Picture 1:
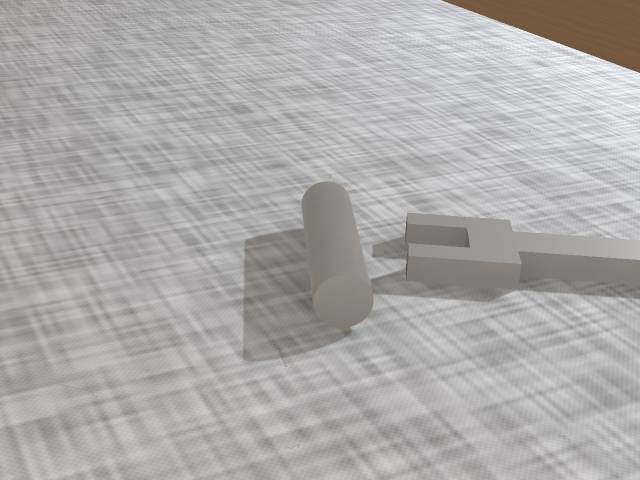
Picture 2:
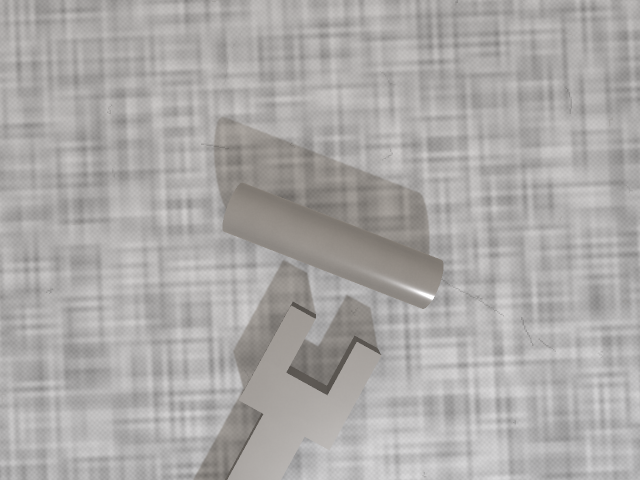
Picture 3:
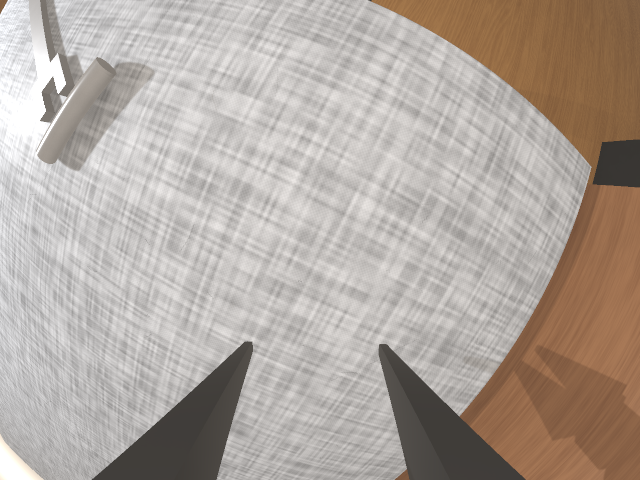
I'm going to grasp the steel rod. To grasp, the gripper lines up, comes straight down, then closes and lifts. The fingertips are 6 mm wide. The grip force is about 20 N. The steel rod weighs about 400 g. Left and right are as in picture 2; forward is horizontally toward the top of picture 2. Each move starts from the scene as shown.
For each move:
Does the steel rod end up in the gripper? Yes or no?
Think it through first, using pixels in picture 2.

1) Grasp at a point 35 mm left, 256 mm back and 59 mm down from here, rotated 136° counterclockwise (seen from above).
Open fingertips: (316, 294) and (353, 170)
Their height above the table: 13 mm
Way in: clear.
The fingers overlap it by 12 mm from their tips.
Width at the pads: 25 mm
Once gripped, the pads press on it about 5° from head-on.
Weight: about 400 g
Center of mass: (332, 245), 1 mm horizontally from the middle of where it's gripped
The pads can hold that.
Answer: Yes

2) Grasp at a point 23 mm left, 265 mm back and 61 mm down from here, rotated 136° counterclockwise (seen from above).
Open fingertips: (339, 312) and (375, 189)
Their height above the table: 11 mm
Way in: clear.
The fingers overlap it by 15 mm from their tips.
Width at the pads: 24 mm
Once gripped, the pads press on it head-on.
Weight: about 400 g
Center of mass: (332, 245), 13 mm horizontally from the middle of where it's gripped
The pads can hold that.
Answer: Yes
